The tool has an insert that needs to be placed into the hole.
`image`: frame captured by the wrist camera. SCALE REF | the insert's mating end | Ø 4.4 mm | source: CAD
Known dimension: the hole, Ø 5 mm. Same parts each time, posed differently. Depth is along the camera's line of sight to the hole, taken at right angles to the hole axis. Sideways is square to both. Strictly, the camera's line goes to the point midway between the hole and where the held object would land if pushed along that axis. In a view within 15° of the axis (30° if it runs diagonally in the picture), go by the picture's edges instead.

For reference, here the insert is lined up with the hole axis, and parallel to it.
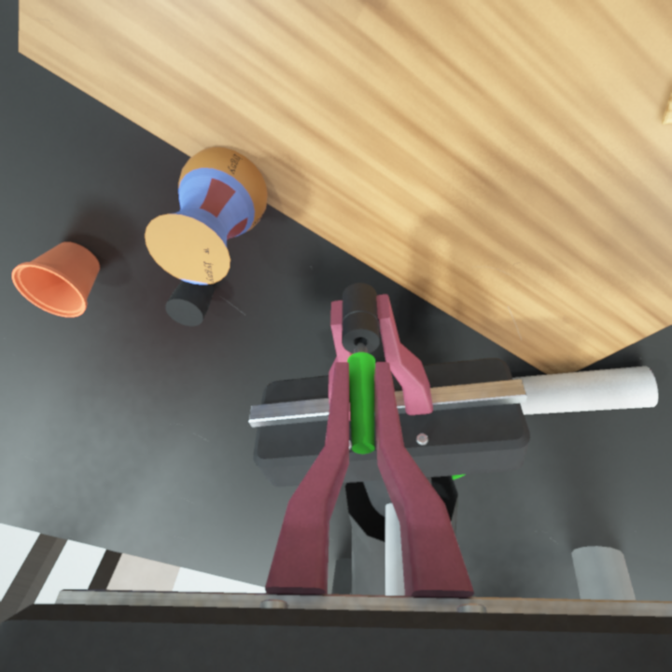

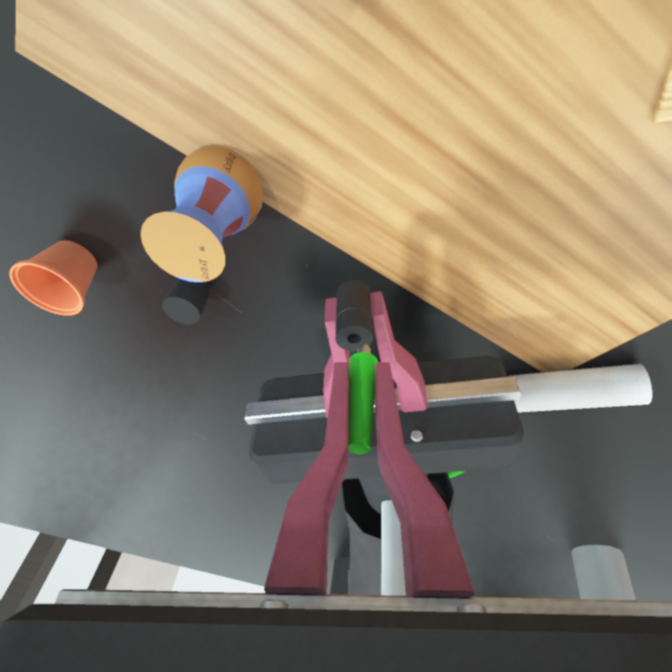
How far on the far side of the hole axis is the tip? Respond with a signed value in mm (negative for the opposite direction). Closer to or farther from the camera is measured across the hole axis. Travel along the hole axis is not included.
0

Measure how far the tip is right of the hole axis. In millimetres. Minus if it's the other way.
3

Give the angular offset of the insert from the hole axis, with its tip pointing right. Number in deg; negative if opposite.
3.5

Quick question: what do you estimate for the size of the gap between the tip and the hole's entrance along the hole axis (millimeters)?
3 mm

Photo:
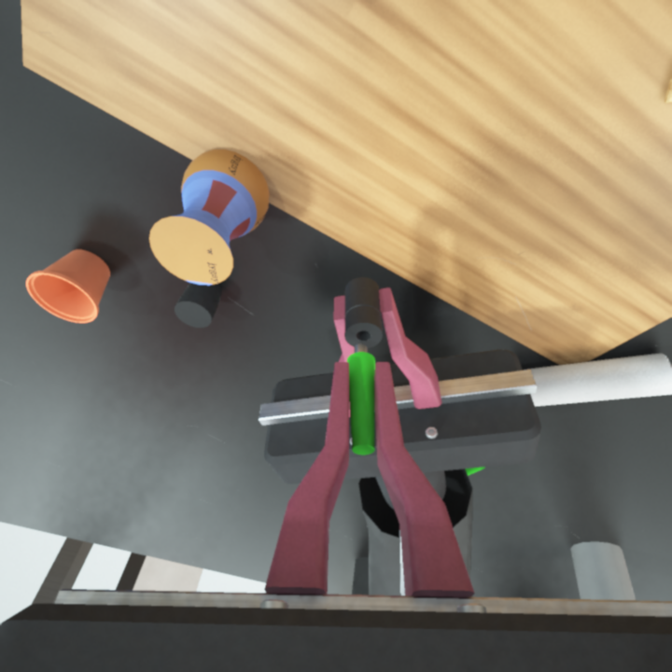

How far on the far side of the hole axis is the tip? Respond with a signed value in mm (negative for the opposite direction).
1

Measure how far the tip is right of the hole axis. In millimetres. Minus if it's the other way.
-1

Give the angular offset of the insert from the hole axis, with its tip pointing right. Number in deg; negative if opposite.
-0.2

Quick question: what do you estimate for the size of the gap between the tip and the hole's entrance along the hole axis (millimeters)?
3 mm

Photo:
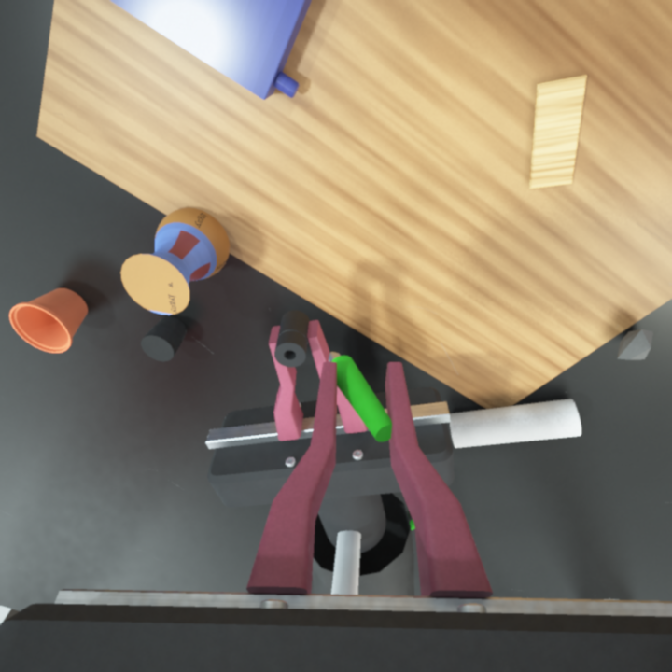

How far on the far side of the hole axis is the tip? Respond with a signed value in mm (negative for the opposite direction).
-21

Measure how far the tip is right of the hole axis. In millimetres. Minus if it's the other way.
15

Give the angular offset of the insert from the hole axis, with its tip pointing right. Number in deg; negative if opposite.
-23.8

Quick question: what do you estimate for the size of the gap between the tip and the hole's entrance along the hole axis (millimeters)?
22 mm

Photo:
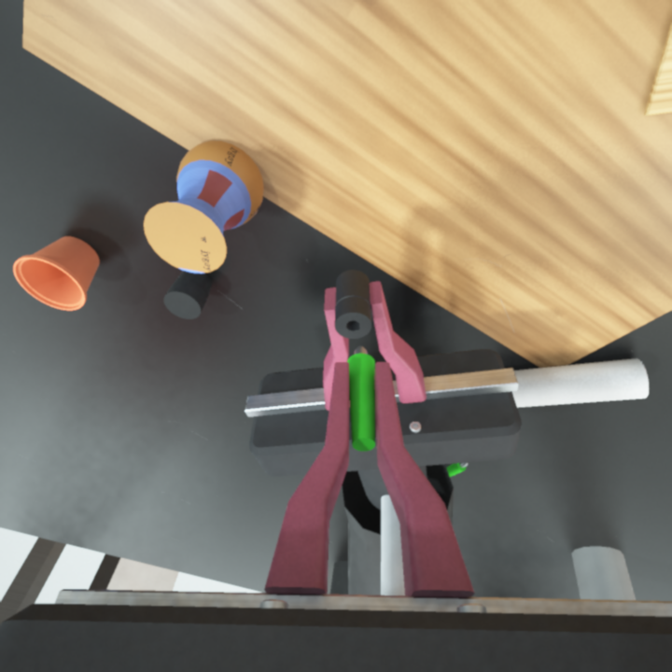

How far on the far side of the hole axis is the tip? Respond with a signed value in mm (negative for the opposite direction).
3

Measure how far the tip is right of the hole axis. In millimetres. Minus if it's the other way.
2

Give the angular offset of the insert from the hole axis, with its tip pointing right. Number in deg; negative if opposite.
-0.3

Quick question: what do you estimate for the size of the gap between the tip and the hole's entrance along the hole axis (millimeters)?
8 mm

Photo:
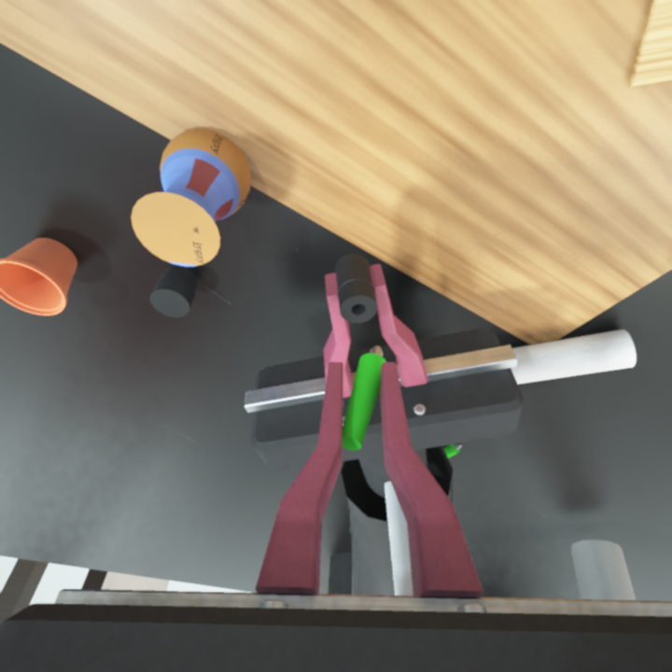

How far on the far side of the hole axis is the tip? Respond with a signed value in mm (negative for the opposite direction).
8

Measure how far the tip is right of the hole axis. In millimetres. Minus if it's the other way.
4

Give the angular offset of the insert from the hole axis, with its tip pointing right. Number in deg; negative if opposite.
18.4

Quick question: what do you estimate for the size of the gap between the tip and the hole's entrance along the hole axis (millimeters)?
11 mm

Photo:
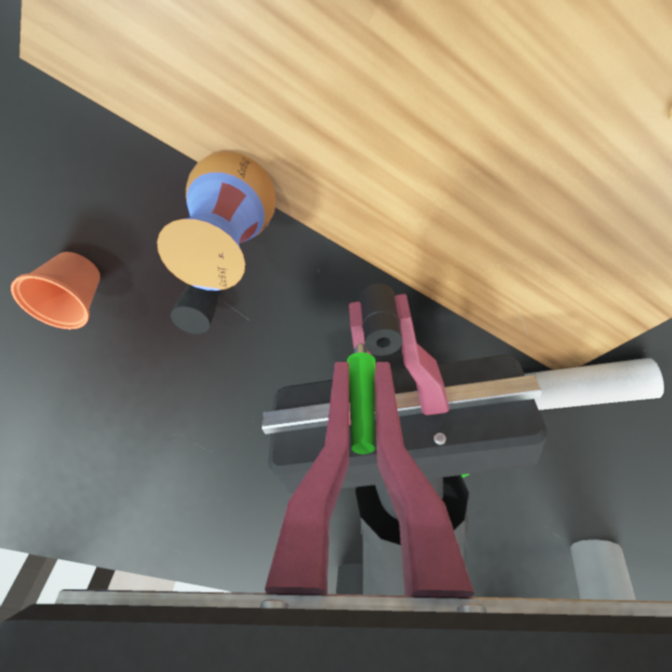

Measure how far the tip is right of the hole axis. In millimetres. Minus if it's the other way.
-8

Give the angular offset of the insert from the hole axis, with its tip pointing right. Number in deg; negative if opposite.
2.8

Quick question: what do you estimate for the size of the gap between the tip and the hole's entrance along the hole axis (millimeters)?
0 mm

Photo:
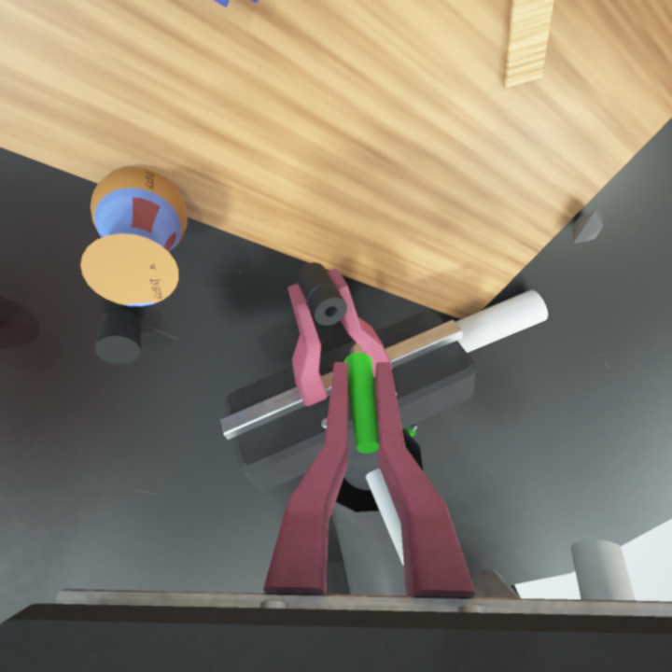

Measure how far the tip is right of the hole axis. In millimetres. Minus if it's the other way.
2

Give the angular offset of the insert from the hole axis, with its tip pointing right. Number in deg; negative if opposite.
16.5

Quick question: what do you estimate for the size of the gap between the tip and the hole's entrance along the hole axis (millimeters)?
20 mm
